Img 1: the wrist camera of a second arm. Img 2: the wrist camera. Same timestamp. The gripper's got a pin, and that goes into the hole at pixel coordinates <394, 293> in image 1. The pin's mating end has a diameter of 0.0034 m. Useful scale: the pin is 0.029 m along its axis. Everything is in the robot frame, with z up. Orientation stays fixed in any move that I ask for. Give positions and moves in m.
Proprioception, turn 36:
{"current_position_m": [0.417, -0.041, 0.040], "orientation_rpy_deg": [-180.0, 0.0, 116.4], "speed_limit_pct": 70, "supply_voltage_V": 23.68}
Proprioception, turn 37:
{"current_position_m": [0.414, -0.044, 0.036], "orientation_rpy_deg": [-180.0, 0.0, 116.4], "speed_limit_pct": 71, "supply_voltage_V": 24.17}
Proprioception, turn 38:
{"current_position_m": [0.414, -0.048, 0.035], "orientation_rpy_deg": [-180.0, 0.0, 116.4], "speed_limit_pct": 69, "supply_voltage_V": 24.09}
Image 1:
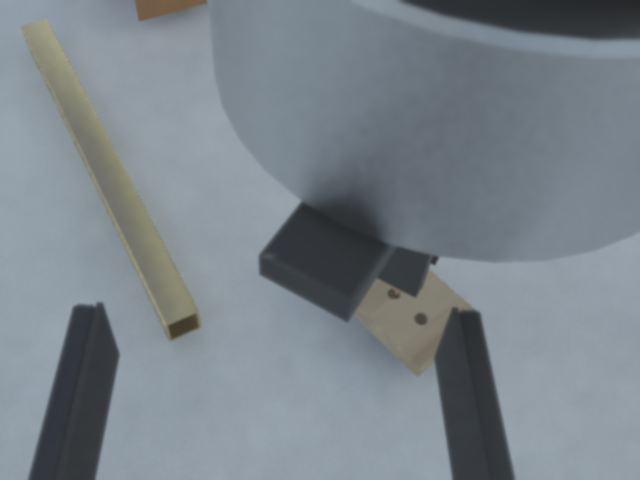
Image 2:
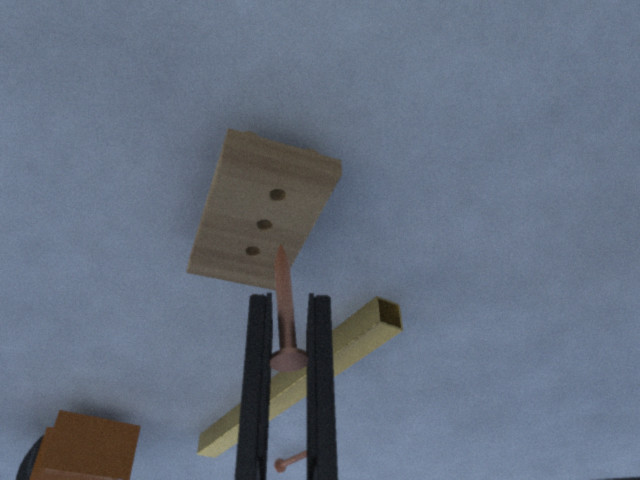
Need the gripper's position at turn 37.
[0.414, -0.044, 0.036]
